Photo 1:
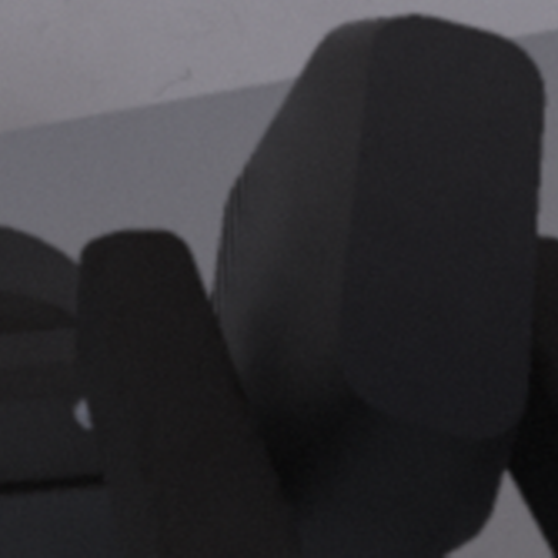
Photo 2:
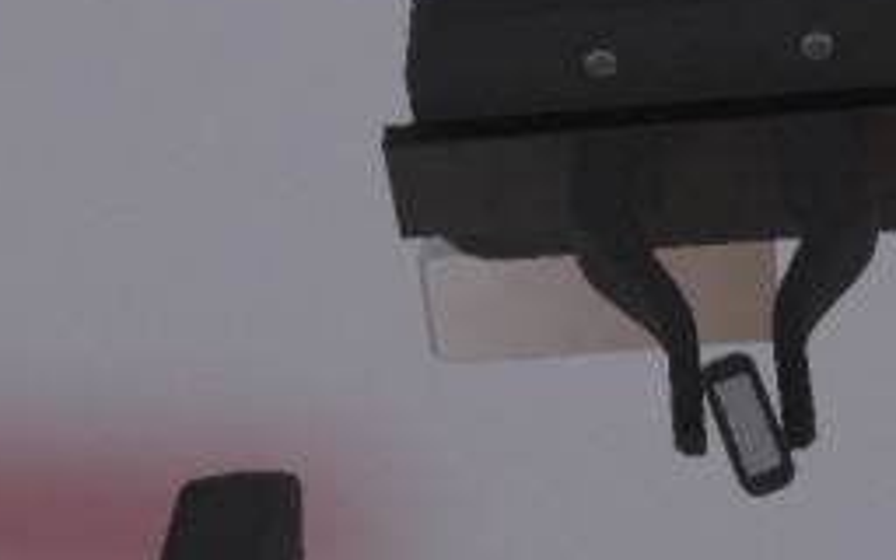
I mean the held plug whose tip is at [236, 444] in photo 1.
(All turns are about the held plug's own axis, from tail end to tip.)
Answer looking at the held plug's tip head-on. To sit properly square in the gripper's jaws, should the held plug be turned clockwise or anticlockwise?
clockwise
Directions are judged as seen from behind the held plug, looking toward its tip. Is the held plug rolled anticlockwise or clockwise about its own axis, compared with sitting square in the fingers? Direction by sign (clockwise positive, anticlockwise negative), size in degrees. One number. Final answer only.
17
